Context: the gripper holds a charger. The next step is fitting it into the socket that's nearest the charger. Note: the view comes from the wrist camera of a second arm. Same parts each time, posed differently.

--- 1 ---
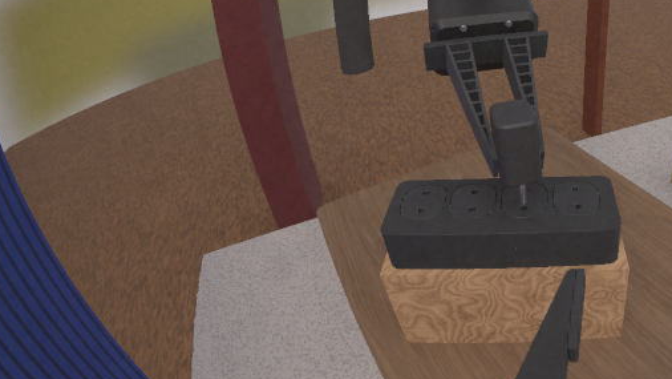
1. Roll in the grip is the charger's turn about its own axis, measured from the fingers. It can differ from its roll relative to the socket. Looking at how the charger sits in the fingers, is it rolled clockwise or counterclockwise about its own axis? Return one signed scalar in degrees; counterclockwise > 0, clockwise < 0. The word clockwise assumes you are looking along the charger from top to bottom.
-1
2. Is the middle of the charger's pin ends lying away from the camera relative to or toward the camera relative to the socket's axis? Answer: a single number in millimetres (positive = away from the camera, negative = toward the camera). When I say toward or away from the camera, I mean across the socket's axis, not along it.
-4.9
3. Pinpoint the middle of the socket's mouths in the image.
[524, 198]
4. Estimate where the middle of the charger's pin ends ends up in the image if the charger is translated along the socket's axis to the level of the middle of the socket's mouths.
[521, 203]
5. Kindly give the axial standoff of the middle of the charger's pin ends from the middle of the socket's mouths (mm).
7.7 mm

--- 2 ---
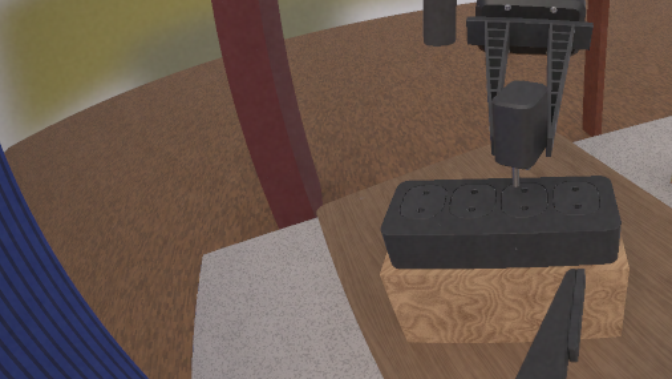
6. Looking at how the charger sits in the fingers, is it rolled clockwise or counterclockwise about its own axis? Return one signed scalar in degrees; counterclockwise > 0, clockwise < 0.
-20
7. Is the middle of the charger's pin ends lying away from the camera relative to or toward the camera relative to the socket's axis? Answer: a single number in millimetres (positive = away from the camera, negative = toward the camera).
-4.3
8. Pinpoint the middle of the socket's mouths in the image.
[524, 198]
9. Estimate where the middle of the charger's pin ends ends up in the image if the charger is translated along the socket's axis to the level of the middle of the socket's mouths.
[523, 202]
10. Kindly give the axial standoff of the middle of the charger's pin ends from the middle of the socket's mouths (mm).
19.8 mm

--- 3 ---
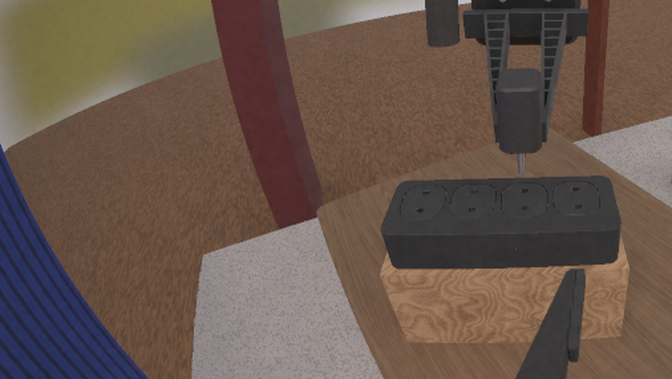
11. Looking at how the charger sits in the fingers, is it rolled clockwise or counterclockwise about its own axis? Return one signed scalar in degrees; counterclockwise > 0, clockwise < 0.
0
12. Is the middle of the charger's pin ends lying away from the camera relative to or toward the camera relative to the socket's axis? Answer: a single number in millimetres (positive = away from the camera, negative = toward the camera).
0.0
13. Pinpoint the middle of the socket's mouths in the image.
[524, 198]
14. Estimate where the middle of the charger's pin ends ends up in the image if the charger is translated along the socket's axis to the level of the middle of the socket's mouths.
[524, 198]
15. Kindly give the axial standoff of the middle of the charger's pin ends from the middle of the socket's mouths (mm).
25.9 mm

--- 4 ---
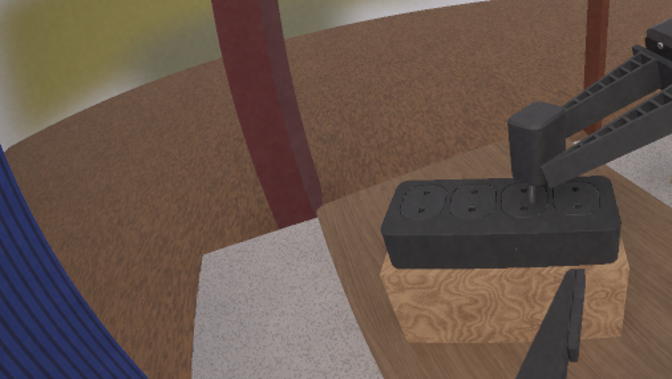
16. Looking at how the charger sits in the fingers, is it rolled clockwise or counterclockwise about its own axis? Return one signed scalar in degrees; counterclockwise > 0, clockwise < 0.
31
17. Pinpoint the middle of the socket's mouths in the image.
[524, 198]
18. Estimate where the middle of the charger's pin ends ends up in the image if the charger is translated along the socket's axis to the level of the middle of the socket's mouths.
[541, 198]
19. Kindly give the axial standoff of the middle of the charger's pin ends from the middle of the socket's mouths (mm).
3.6 mm

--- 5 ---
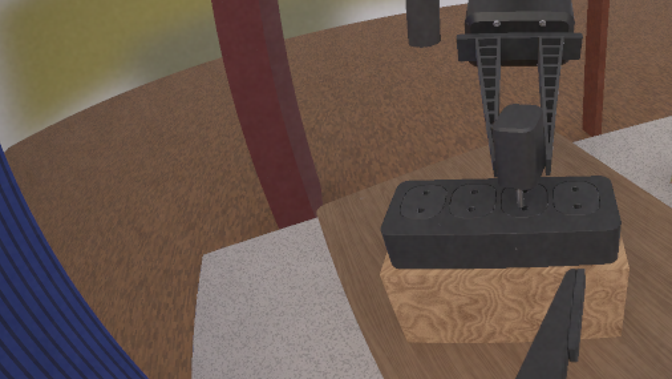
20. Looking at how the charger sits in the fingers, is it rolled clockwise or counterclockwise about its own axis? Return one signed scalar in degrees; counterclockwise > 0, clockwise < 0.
-17
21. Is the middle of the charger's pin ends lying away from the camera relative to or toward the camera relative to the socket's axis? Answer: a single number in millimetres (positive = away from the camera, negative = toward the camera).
-5.3
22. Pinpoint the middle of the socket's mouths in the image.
[524, 198]
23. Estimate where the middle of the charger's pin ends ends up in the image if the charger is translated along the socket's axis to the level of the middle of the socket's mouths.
[525, 203]
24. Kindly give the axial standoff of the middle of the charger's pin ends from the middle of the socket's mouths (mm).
5.1 mm

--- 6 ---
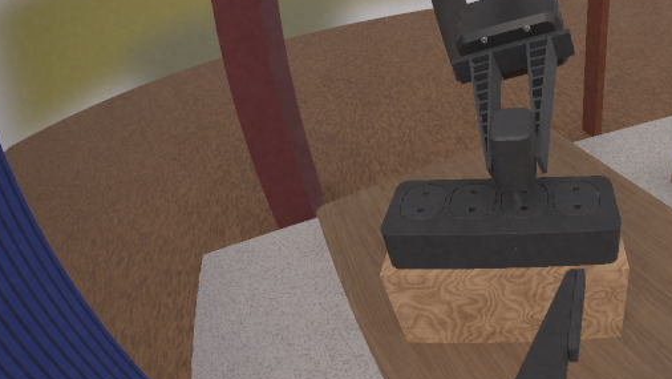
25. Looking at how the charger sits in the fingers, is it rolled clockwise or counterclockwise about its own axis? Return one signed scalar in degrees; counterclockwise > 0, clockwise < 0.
-1
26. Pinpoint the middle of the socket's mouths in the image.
[524, 198]
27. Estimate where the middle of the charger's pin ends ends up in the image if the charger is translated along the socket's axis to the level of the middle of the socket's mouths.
[519, 198]
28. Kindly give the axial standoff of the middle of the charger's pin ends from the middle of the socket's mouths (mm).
1.8 mm

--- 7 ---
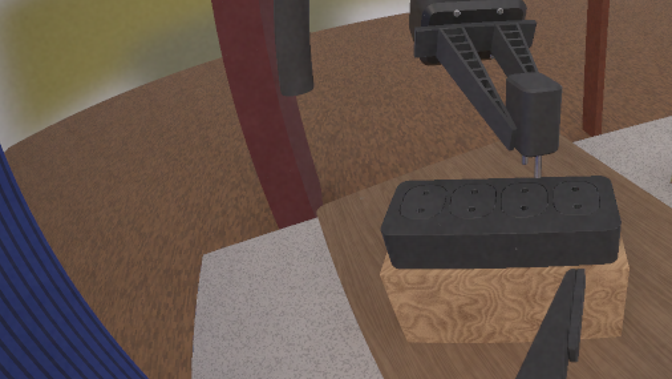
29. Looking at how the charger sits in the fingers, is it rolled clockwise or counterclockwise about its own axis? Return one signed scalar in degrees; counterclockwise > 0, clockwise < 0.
0
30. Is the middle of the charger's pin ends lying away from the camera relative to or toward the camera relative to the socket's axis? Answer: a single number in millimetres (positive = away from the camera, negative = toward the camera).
-3.4
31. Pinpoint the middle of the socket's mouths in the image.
[524, 198]
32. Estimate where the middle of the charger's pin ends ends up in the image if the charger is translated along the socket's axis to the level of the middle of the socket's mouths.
[532, 201]
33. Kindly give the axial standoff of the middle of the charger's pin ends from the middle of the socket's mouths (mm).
23.8 mm

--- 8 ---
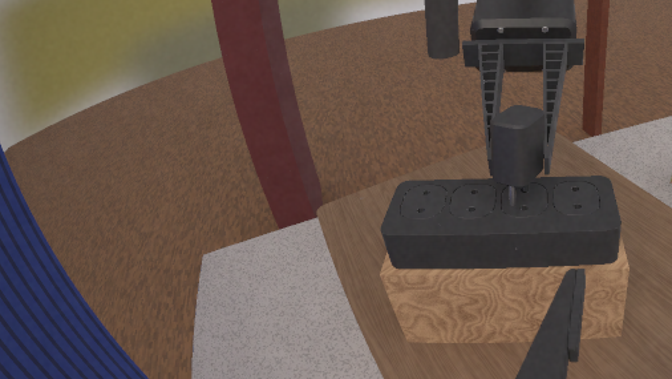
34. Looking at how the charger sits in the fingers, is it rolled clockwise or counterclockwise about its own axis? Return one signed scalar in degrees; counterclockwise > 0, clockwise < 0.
-26
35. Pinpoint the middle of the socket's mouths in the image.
[524, 198]
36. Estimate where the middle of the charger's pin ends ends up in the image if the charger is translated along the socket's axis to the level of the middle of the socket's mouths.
[519, 198]
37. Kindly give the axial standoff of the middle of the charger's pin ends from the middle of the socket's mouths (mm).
1.1 mm
